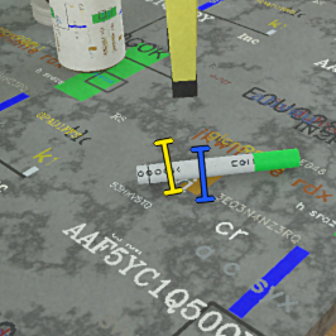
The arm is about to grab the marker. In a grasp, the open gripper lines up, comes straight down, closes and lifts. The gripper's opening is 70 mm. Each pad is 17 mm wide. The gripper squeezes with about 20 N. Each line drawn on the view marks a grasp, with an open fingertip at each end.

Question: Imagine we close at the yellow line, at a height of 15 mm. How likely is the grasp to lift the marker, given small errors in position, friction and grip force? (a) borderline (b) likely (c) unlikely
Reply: c
